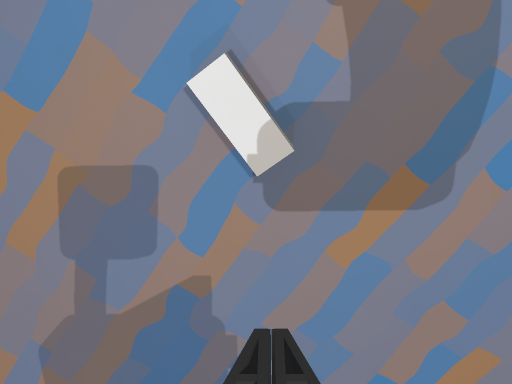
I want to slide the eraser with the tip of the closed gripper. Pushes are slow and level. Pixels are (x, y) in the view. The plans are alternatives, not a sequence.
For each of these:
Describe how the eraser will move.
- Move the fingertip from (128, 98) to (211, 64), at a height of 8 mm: It slides, and turns clockwise by about 25° (seen from above).
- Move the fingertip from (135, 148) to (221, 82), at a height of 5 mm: It slides, and turns clockwise by about 30° (seen from above).
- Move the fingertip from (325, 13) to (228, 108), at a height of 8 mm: It slides, and turns counterclockwise by about 35° (seen from above).
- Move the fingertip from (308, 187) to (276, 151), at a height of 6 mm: It slides along with almost no turn.
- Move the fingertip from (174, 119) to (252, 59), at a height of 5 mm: It slides, and turns clockwise by about 60° (seen from above).
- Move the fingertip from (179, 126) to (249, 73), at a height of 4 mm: It slides, and turns clockwise by about 55° (seen from above).
